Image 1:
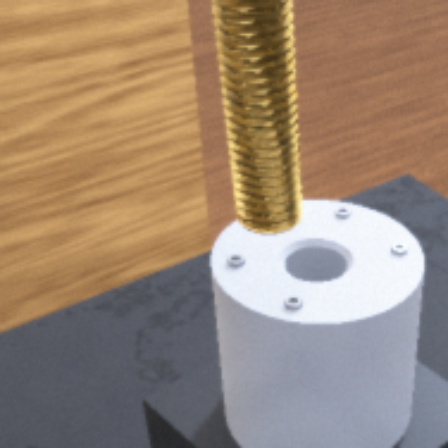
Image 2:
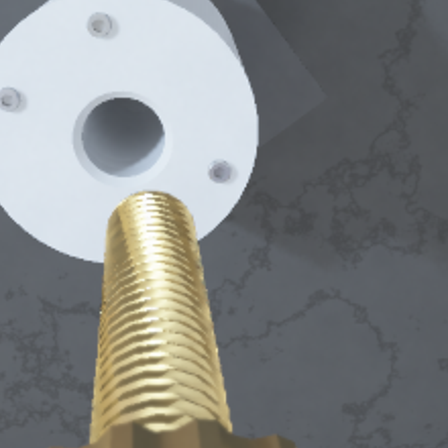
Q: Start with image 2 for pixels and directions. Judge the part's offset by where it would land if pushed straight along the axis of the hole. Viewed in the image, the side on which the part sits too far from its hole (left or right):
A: Right

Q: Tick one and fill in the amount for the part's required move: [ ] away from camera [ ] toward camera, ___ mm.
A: Toward camera, 13 mm

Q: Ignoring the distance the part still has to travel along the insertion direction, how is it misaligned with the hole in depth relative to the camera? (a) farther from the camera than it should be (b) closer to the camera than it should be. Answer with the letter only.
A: a

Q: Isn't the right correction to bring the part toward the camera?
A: Yes

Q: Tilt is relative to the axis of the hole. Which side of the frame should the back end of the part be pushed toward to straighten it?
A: Left
